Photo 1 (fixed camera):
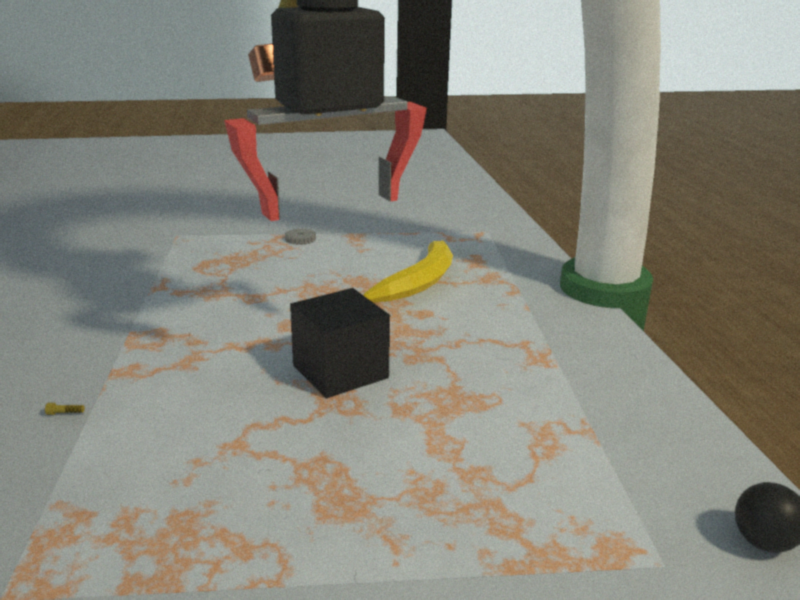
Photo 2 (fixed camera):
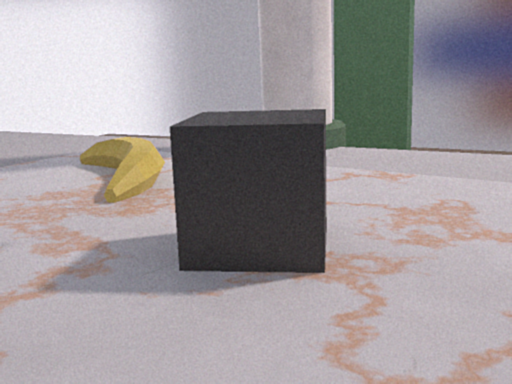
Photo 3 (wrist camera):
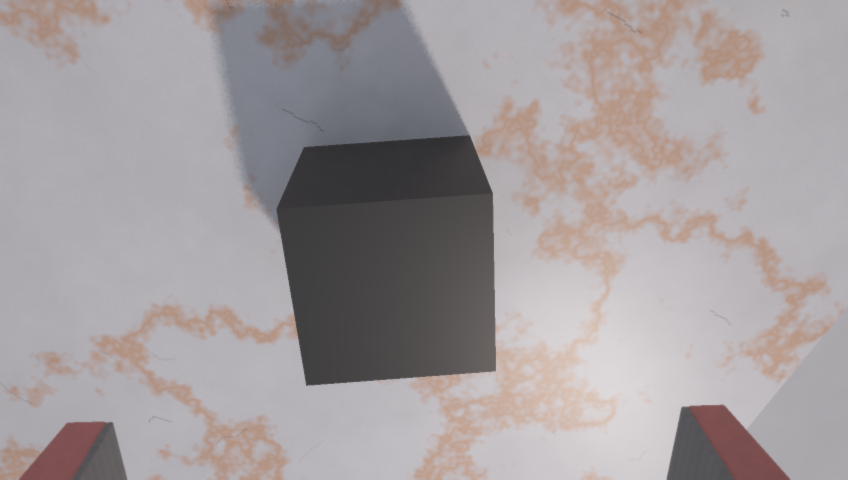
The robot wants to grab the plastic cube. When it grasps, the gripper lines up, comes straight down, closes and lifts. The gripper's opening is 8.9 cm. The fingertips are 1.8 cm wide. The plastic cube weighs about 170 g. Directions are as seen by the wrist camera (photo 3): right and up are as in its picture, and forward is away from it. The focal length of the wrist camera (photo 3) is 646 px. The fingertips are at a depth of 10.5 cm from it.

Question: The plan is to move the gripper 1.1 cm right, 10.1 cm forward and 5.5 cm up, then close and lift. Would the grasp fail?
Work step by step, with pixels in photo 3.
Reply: Open fingertips: (307, 181) and (586, 177)
Their height above the table: 2.3 cm
Way in: a finger hits the plastic cube at (291, 254).
Answer: Yes.
